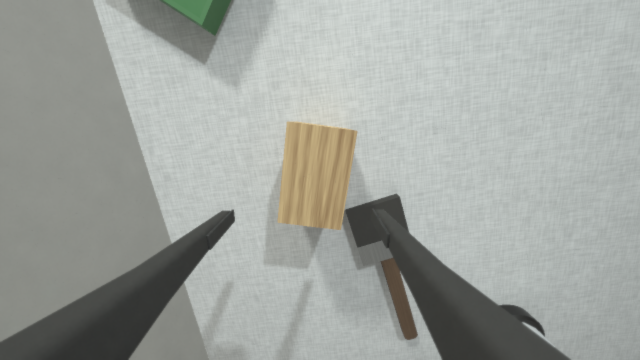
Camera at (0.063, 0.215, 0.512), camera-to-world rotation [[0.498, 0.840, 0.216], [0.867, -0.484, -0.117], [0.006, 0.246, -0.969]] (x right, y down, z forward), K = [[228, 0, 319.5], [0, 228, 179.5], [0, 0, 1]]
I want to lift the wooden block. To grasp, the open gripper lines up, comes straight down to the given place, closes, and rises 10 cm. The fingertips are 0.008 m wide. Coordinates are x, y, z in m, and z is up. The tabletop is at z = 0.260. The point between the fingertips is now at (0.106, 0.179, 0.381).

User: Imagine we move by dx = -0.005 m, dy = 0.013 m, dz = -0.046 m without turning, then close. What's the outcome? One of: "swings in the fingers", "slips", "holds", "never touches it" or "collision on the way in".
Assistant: holds

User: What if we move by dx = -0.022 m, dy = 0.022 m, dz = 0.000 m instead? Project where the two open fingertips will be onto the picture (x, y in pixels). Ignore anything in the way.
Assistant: (243, 167) and (387, 165)

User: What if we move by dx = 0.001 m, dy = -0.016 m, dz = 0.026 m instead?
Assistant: (193, 250) and (355, 249)

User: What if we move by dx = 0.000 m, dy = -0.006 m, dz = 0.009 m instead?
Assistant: (221, 225) and (365, 224)

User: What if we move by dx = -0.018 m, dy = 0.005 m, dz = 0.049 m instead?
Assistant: (174, 220) and (389, 219)

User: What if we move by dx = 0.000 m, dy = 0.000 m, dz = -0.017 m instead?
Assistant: (243, 205) and (365, 204)

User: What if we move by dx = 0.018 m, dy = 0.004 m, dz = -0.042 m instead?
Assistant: (270, 210) and (373, 209)

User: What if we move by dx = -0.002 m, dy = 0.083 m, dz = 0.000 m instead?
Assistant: (351, 145) and (498, 144)
